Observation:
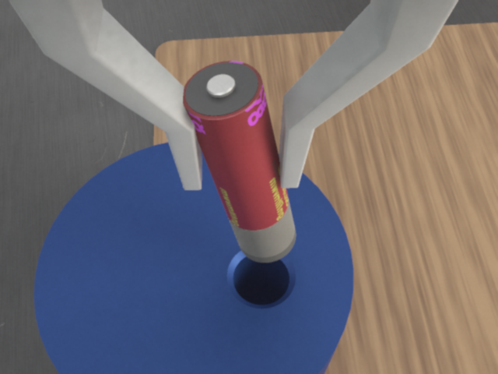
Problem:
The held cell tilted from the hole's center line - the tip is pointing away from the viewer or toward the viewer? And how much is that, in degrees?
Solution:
3° toward
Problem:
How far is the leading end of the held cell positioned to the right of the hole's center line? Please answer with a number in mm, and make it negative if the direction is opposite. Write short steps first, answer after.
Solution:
Tip at [267, 237], hole at [261, 275]
Gap along the axis ≈ 13.7 mm
Pushed straight in, it lands at [266, 256]
Its miss has a component of 3.6 px to the right
Scale that way ≈ 3.01 px/mm
Offset = 3.6 / 3.01 = 1.2 mm
Answer: +1.2
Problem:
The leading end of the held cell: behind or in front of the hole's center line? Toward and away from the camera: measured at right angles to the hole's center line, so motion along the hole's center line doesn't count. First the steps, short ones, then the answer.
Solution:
Tip at [267, 237], hole at [261, 275]
Gap along the axis ≈ 13.7 mm
Pushed straight in, it lands at [266, 256]
Its miss has a component of 19.5 px away from the viewer
Scale that way ≈ 2.76 px/mm
Offset = 19.5 / 2.76 = 7.1 mm
Answer: Behind
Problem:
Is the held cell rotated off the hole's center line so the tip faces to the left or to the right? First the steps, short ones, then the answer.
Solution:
Tip at [267, 237]
50 mm back along its center line: [235, 132]
If it were straight, that would be at [273, 139]
The difference has a component of 38.6 px to the left
At about 4.16 px/mm, that's 38.6 / 4.16 = 9.3 mm
Its upper end leans asin(9.3 / 50) = 11° that way, so its tip points to the right
Answer: Right
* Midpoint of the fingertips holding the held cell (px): [240, 171]
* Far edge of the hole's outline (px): [262, 250]
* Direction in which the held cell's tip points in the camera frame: [0.18, 0.58, 0.79]
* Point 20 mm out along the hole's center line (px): [262, 248]
